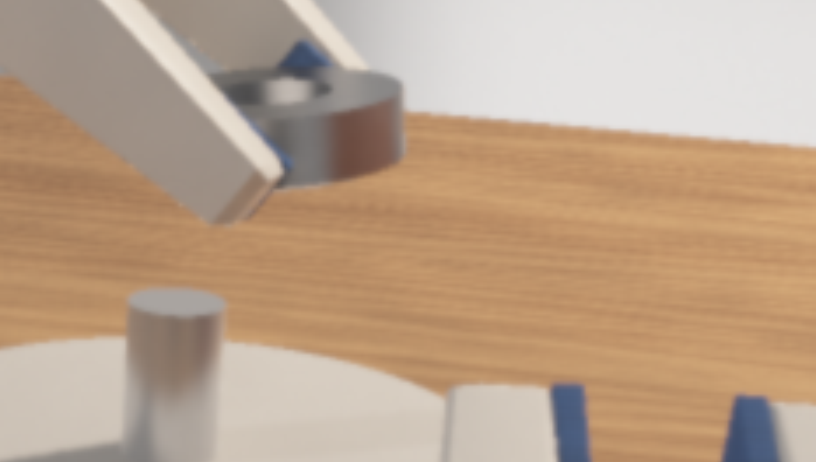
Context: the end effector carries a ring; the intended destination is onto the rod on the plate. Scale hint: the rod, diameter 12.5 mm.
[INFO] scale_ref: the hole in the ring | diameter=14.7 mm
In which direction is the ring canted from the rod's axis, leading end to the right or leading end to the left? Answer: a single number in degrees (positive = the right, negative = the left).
+7
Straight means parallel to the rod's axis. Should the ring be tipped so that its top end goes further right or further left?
right
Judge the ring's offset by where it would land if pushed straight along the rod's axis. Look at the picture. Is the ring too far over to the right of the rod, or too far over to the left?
right
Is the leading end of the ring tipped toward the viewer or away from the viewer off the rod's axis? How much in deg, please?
0°
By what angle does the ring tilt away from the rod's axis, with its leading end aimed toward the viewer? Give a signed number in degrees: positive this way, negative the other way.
0
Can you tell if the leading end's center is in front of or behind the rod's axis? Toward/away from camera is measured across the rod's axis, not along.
in front
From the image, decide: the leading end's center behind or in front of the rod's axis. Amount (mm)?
13.2 mm in front
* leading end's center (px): (273, 160)
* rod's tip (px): (177, 301)
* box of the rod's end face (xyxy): [127, 287, 226, 316]
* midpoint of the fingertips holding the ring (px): (319, 167)
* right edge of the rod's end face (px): (226, 304)
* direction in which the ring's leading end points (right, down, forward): [0.06, 0.95, 0.30]
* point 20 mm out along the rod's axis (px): (185, 145)
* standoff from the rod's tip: 21.7 mm
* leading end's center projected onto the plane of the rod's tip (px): (261, 337)
